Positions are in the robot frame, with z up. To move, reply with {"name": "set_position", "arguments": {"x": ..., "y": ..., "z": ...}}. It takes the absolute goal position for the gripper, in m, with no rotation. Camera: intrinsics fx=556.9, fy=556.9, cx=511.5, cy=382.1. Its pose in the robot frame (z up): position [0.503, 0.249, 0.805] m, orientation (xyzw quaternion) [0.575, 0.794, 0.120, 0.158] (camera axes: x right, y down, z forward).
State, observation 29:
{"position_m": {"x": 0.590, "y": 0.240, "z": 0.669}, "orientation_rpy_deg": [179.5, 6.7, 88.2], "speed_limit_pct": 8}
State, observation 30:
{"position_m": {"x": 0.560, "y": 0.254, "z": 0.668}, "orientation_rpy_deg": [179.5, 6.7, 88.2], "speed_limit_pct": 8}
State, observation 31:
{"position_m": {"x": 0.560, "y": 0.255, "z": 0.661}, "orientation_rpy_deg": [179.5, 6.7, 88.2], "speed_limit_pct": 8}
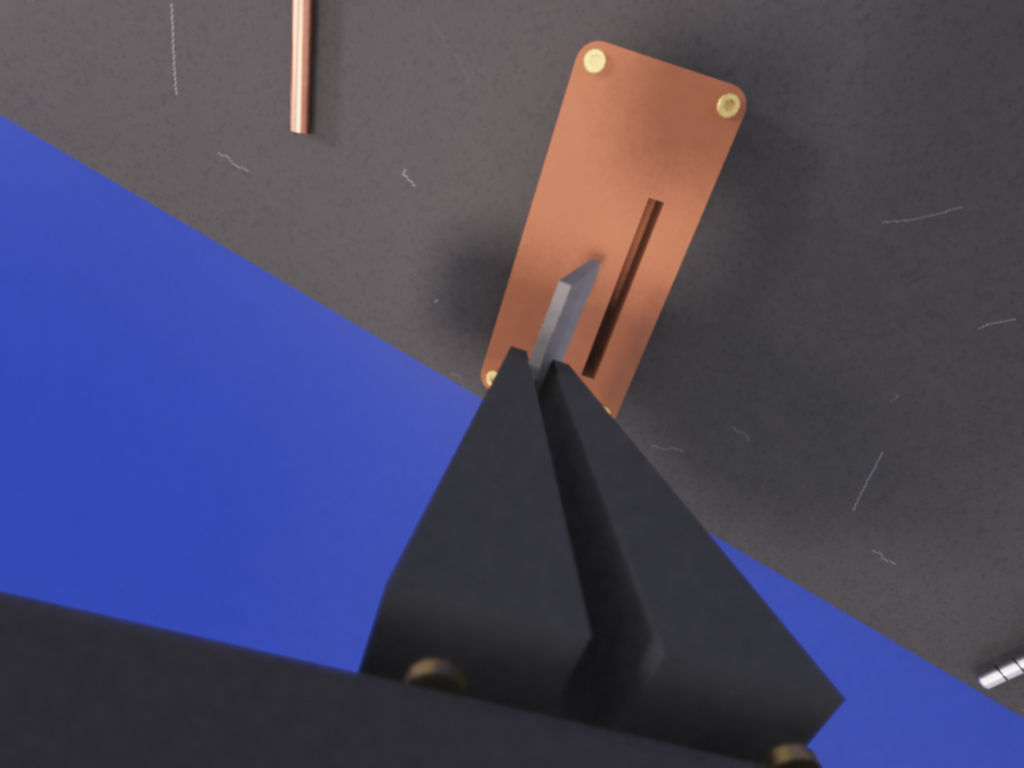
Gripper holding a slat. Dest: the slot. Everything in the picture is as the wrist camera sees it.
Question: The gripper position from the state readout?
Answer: {"x": 0.560, "y": 0.255, "z": 0.661}
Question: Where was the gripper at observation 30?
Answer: {"x": 0.560, "y": 0.254, "z": 0.668}
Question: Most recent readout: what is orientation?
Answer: [179.5, 6.7, 88.2]
